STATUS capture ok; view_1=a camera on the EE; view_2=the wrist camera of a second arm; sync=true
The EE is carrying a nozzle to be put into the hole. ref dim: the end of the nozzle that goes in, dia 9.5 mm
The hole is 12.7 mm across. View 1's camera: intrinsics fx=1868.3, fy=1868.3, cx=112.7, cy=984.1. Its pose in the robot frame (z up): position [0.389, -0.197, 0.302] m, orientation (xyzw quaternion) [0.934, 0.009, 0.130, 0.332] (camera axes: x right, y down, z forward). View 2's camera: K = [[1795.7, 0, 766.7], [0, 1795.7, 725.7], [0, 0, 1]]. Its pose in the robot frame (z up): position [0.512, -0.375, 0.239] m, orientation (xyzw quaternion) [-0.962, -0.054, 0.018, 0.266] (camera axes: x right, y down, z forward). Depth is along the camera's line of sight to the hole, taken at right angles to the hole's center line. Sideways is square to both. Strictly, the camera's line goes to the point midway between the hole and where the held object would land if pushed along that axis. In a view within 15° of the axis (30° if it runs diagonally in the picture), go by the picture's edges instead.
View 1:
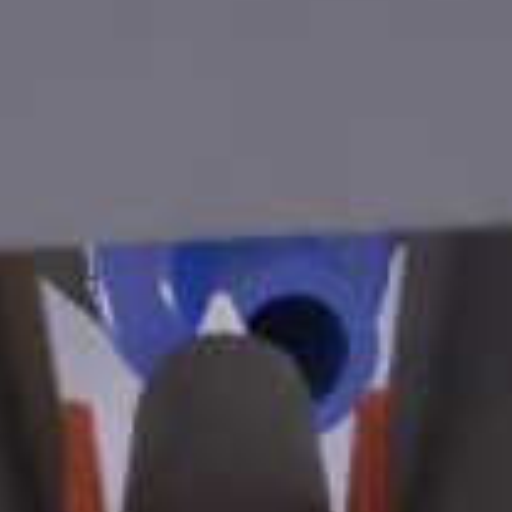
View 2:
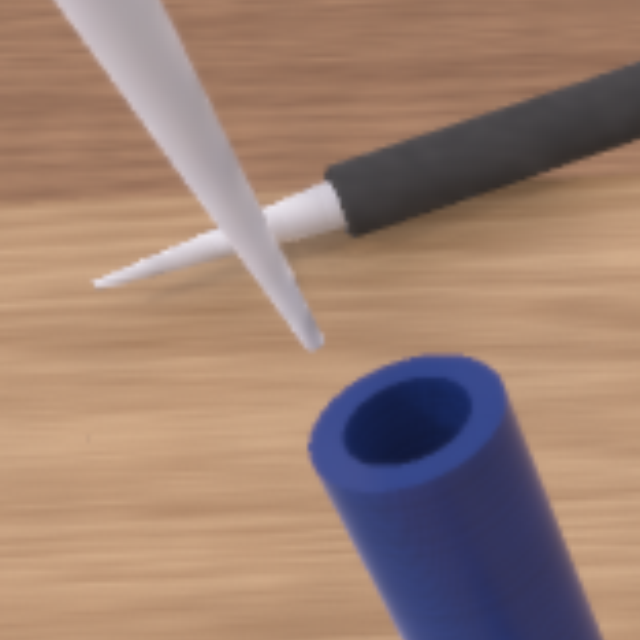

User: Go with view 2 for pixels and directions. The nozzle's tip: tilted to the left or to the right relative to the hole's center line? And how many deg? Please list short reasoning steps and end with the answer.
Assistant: Tip at (315, 344)
30 mm back along its center line: (147, 63)
If it were straight, that would be at (176, 56)
The difference has a component of 29.3 px to the left
At about 12.2 px/mm, that's 29.3 / 12.2 = 2.4 mm
Its tail end leans asin(2.4 / 30) = 5° that way, so its tip points to the right
Final answer: right, 5°
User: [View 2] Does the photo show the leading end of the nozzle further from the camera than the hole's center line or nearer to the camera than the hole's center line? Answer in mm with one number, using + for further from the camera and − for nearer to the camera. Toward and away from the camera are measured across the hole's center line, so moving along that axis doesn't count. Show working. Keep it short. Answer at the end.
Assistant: View 2: tip at (315, 344), hole at (407, 420)
View 1: tip at (221, 301), hole at (291, 353)
Let g be the gap along the axis, d the offset away from view 2's camera, and s the offset to the right in view 2
s ≈ -4.8 mm
In view 2 it looks 9.8 mm out along the axis: 0.82 g + 0.58 d + 0.01 s = 9.8
In view 1 it looks -8.6 mm out along the axis: 0.25 g - 0.96 d + 0.11 s = -8.6
Solving: g = 5.1 mm, d = 9.7 mm
Final answer: 9.7
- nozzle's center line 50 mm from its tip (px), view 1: (223, 419)
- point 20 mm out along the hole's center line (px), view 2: (326, 243)
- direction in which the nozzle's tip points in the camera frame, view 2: [0.28, 0.62, 0.73]
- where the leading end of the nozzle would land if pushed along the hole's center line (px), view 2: (335, 387)
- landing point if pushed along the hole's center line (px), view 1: (216, 292)
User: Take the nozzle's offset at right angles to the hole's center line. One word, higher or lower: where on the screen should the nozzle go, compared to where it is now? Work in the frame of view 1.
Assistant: lower
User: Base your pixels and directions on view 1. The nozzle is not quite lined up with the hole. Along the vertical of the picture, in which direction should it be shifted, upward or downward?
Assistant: Downward
